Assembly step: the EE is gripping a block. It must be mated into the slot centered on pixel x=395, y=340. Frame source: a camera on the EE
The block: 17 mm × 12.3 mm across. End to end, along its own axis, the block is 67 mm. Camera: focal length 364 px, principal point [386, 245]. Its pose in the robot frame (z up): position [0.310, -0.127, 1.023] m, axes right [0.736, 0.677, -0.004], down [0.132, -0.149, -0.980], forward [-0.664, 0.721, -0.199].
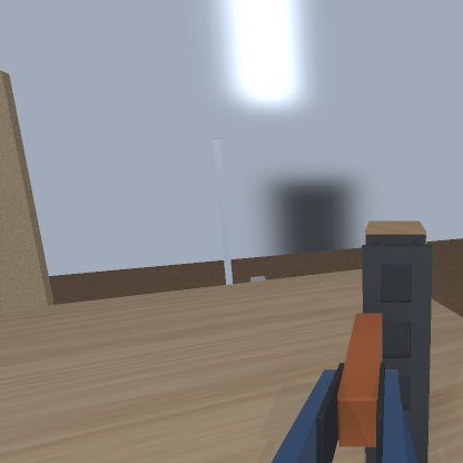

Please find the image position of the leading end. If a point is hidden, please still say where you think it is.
[369, 329]
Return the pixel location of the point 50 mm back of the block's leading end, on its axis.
[362, 391]
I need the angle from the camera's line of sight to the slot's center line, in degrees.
26°
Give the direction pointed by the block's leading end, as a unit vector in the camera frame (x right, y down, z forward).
[0.01, -0.20, 0.98]
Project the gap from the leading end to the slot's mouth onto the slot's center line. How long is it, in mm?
0.2 mm
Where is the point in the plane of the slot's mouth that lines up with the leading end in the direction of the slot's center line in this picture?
[369, 329]
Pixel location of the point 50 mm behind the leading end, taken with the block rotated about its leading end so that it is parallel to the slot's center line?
[362, 391]
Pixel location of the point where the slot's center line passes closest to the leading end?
[395, 340]
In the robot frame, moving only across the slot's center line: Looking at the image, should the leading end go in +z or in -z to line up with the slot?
-z
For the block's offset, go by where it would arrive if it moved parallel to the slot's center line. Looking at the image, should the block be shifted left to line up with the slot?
No
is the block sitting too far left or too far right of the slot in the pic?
too far left
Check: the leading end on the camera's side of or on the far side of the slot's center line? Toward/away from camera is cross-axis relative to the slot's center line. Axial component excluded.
camera's side
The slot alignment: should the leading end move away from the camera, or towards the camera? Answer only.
away
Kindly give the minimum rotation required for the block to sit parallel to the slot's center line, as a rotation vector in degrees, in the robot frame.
[0, 0, 0]
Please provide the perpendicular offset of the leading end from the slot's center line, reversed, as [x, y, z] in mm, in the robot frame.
[9.4, 8.5, -5.7]
